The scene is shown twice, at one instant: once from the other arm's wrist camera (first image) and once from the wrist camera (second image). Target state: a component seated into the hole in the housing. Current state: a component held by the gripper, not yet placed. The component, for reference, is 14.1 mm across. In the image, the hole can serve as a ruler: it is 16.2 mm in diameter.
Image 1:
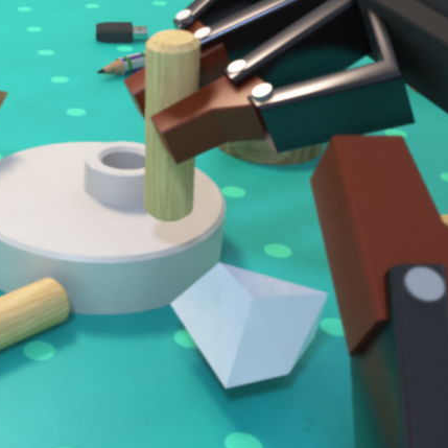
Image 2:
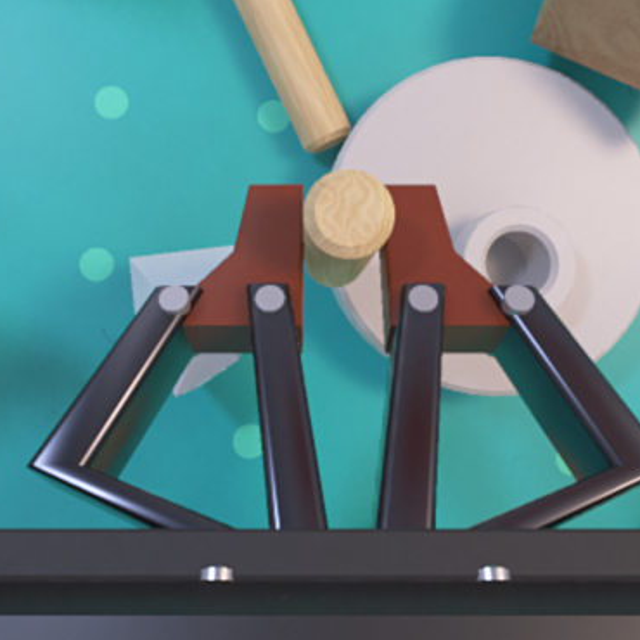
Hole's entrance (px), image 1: (125, 157)
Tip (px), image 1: (168, 211)
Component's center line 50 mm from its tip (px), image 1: (172, 52)
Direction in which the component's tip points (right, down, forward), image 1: [0.08, 0.84, 0.53]
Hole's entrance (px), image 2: (520, 263)
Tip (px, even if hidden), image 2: (334, 257)
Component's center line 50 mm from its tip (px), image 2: (347, 216)
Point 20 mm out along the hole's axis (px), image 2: (555, 259)
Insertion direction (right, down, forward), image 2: [-0.07, 0.07, 1.00]
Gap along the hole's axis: 3.0 mm
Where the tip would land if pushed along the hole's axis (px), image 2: (333, 258)
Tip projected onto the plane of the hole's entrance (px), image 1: (167, 220)
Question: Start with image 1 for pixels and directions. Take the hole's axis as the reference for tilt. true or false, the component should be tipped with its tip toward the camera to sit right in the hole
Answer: true
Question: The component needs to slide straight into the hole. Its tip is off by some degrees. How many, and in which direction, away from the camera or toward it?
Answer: 4 degrees, away from the camera.
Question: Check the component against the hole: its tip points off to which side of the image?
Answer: Right
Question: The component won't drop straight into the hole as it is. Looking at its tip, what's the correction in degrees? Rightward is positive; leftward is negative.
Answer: -3°
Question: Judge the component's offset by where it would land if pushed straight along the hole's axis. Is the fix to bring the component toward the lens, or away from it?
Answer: Away from the lens, 42.5 mm.
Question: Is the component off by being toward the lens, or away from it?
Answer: Toward the lens, 42.5 mm.
